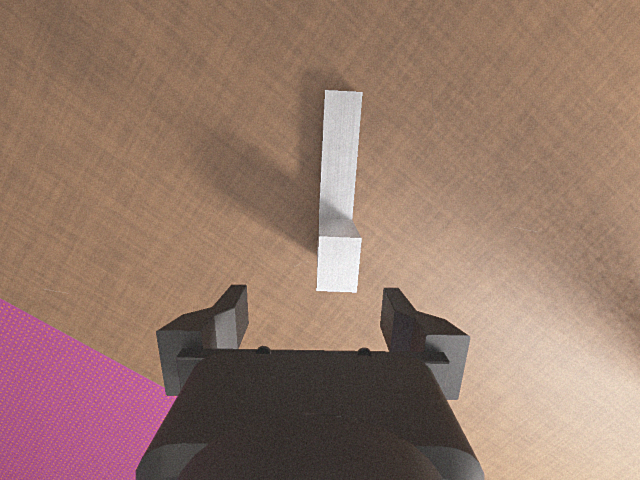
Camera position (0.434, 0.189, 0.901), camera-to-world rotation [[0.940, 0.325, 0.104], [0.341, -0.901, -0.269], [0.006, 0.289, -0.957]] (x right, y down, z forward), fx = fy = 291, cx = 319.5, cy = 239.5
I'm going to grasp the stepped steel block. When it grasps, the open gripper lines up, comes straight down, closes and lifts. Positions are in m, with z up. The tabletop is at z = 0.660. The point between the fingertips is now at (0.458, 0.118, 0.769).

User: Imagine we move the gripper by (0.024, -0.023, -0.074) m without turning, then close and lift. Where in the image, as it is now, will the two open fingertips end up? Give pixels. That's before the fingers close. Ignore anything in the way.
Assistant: (291, 292) and (378, 293)

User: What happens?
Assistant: The fingers miss it, and close on air.

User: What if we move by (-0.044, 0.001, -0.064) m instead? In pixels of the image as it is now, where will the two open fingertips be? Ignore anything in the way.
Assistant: (209, 238) and (306, 240)

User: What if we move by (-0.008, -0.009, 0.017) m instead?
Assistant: (216, 334) and (365, 337)

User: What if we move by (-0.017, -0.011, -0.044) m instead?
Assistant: (233, 277) and (336, 279)

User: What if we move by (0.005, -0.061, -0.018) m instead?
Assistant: (236, 374) and (345, 376)

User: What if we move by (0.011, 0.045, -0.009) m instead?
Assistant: (297, 226) and (433, 229)

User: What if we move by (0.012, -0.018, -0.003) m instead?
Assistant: (261, 337) and (387, 339)

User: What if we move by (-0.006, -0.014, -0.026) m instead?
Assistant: (241, 300) and (353, 302)

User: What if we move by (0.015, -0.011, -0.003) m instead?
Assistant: (270, 328) and (398, 330)
